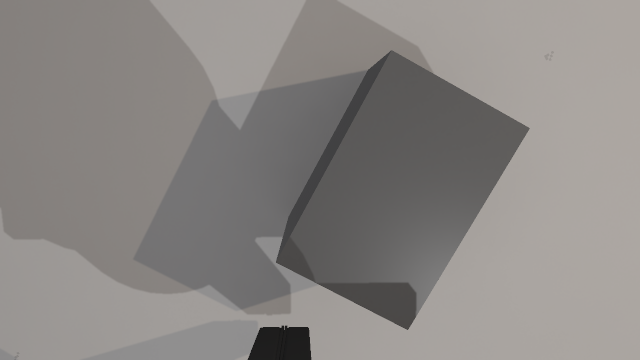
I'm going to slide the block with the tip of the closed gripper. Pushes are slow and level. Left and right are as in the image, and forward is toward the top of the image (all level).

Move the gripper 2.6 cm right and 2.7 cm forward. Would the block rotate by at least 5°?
Yes.
